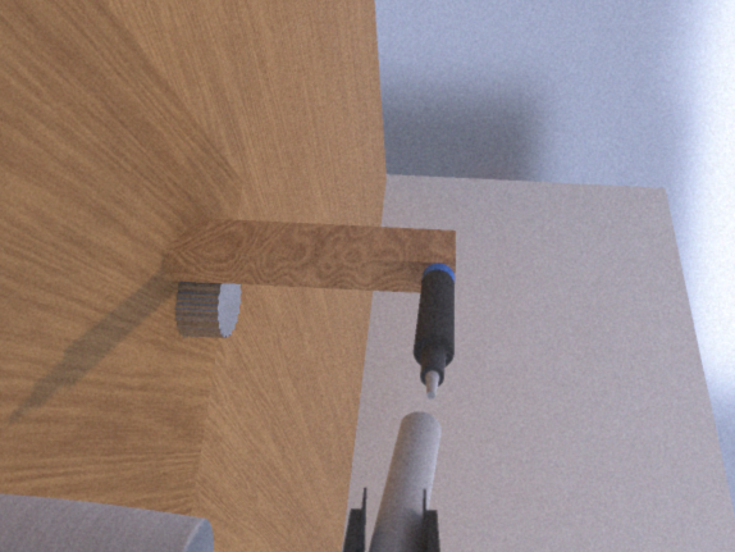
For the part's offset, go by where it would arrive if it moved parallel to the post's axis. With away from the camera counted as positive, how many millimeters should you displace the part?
-3.2 mm
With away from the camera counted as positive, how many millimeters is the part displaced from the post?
3.2 mm
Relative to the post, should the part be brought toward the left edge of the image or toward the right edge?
It should be brought toward the right edge.
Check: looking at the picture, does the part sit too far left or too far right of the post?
Too far left
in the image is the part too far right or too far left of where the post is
too far left
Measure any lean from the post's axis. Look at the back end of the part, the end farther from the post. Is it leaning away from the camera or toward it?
Away
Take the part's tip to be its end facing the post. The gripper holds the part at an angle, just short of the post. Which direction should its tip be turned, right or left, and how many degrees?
Left, 5.0 degrees
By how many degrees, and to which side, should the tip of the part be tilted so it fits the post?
5.0° to the left
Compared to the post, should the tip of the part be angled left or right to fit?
Left.
